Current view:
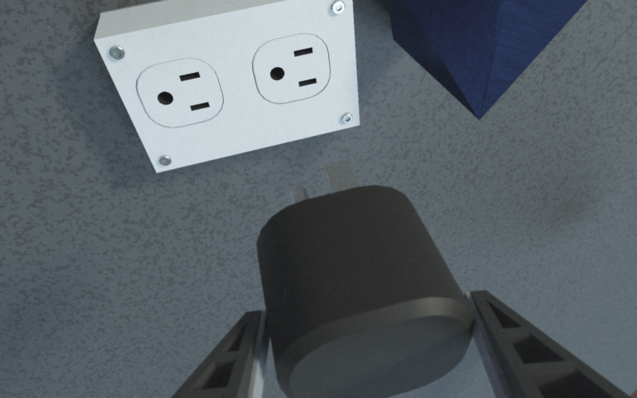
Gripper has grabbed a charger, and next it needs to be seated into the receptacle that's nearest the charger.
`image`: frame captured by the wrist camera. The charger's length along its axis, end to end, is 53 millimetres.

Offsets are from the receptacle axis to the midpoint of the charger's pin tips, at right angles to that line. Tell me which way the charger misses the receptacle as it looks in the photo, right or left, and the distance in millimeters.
Left, 5 millimeters

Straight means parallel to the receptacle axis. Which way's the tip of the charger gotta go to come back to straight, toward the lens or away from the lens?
Toward

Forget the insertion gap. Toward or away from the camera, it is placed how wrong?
Too much toward the camera
